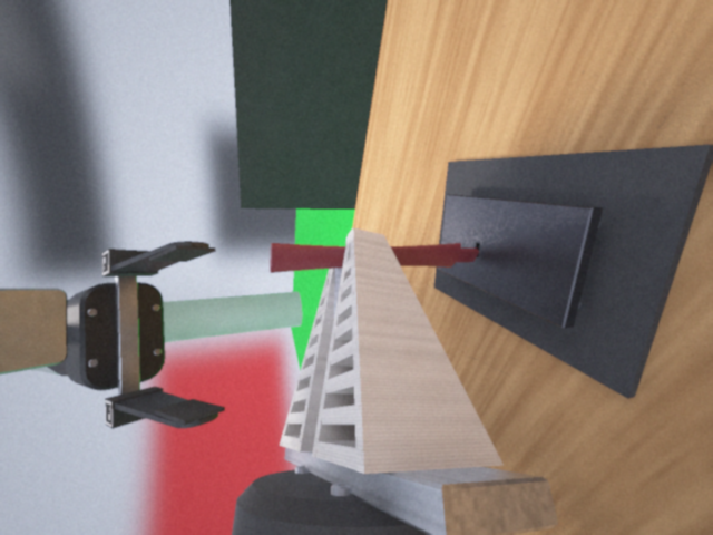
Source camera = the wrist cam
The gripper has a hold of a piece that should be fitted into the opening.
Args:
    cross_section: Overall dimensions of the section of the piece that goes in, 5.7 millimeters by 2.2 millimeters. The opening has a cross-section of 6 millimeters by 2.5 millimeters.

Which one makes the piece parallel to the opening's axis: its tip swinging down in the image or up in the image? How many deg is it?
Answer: 2 degrees up

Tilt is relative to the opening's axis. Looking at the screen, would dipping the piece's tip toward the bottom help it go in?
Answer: No

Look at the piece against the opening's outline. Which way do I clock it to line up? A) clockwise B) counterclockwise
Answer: B

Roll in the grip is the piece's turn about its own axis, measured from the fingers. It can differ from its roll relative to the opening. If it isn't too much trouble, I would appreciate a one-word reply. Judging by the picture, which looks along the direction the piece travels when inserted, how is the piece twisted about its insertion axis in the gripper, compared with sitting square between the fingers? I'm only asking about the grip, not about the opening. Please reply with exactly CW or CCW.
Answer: CCW

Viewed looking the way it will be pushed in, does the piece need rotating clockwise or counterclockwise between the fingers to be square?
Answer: clockwise

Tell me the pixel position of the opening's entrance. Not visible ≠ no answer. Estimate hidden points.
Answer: (477, 249)

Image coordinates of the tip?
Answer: (475, 255)

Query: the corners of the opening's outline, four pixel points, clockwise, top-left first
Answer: (476, 242), (480, 243), (478, 257), (473, 256)

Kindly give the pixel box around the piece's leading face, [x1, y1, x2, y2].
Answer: [470, 247, 479, 262]

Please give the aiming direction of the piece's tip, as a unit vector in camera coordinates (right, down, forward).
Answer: [0.94, -0.03, 0.35]

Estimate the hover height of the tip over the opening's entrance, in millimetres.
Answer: 1.7

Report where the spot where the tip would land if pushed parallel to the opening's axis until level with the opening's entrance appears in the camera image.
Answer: (478, 254)

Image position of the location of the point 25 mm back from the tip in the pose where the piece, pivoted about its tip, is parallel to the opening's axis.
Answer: (423, 257)
